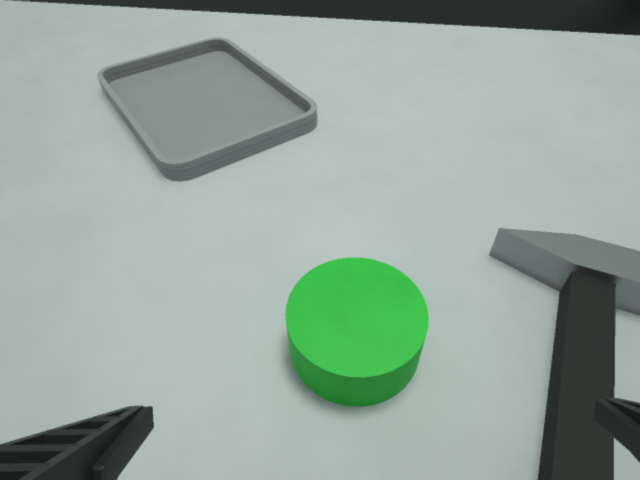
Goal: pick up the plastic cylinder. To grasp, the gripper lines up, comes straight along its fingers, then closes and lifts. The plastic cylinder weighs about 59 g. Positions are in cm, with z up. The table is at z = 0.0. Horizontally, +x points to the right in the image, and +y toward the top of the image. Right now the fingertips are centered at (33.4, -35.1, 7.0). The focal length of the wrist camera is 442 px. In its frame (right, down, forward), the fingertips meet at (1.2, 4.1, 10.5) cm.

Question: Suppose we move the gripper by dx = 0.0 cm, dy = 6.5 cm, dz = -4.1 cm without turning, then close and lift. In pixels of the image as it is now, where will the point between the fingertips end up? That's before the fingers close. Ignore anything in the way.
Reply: (353, 295)

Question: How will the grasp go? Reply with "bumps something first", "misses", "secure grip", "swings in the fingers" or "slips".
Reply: misses

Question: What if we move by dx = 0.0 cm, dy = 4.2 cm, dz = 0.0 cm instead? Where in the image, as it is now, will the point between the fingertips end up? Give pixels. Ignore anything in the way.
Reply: (361, 275)

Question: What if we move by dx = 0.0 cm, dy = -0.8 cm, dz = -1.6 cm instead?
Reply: (370, 471)

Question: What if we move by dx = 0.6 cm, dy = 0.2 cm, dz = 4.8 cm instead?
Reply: (424, 280)

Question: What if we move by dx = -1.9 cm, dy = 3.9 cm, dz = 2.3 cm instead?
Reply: (293, 228)

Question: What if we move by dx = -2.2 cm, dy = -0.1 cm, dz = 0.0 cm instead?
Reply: (280, 416)

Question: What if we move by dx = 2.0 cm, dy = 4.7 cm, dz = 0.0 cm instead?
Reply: (424, 260)

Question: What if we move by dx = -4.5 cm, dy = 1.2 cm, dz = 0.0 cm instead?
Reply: (192, 367)

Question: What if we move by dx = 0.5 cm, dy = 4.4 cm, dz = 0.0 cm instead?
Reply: (377, 269)
